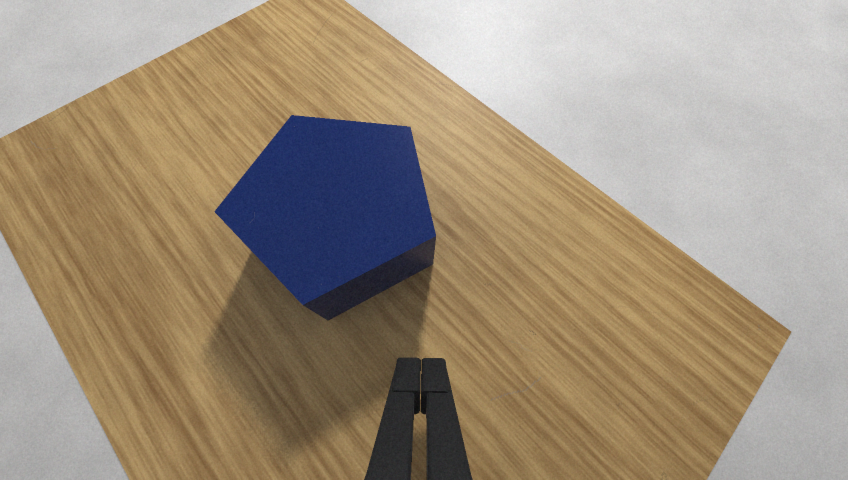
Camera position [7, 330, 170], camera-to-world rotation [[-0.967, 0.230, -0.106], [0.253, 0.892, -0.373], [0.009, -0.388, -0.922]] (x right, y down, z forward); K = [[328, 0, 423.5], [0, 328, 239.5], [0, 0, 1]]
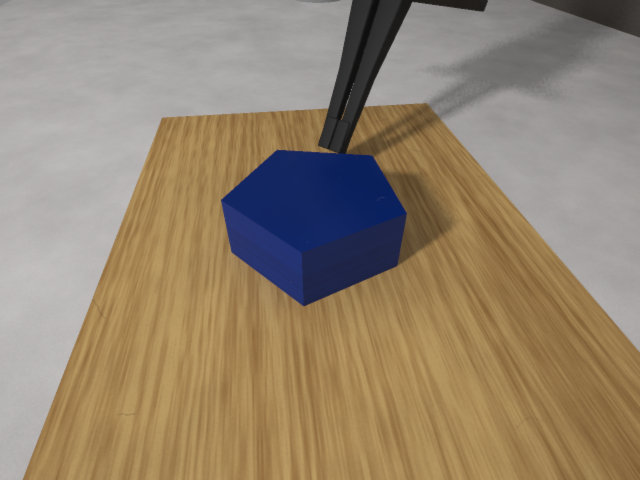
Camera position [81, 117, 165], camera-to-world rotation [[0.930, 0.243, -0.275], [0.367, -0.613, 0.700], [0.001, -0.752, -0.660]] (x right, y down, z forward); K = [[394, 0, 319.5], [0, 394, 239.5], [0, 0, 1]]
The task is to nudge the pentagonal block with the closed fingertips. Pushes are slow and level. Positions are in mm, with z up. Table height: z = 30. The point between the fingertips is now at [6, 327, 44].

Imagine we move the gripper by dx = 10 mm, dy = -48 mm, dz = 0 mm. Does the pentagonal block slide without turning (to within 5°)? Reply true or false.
true
